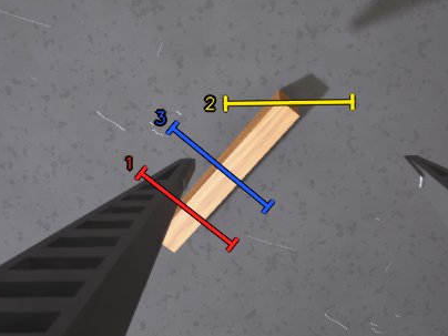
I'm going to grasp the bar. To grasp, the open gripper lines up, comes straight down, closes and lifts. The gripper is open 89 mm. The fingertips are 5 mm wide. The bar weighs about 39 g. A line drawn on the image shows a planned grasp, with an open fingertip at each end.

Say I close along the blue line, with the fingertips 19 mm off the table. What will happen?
It's held firmly, and lifts cleanly.
